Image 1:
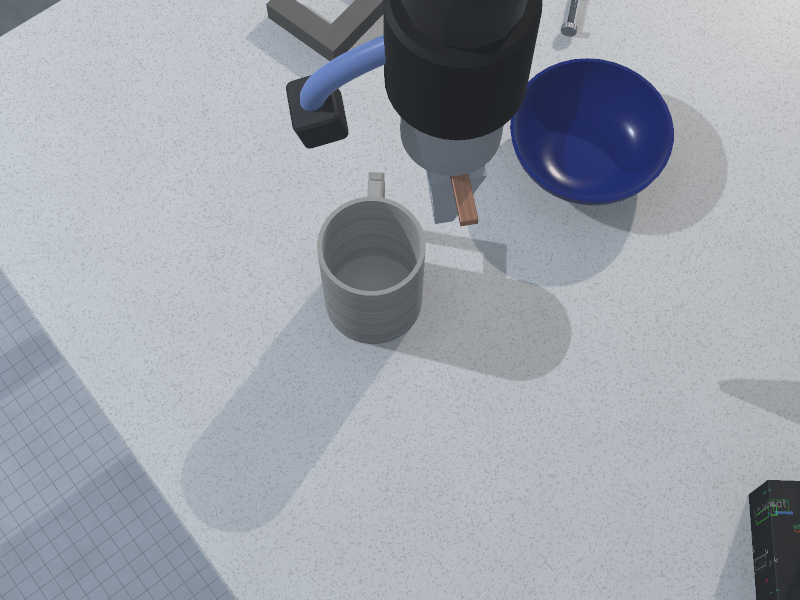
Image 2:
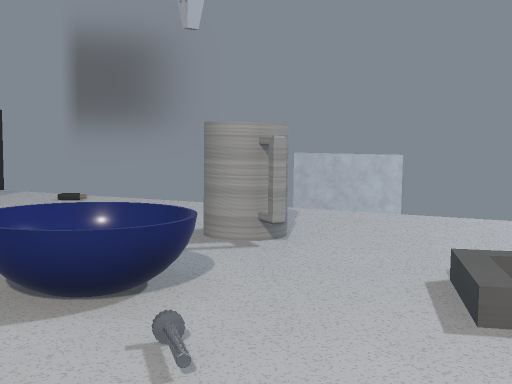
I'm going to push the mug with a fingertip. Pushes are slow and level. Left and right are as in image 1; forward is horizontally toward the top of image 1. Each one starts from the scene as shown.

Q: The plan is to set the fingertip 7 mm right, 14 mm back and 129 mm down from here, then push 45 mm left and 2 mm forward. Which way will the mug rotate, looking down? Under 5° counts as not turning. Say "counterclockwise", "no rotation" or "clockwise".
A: clockwise

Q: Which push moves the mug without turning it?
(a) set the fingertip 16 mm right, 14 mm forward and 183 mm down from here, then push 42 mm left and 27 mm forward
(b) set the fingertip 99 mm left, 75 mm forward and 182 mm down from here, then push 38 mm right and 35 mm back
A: (b)

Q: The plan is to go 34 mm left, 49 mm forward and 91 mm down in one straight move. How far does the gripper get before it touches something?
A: About 100 mm

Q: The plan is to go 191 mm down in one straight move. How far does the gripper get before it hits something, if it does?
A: About 113 mm

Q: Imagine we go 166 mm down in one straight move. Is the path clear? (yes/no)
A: no
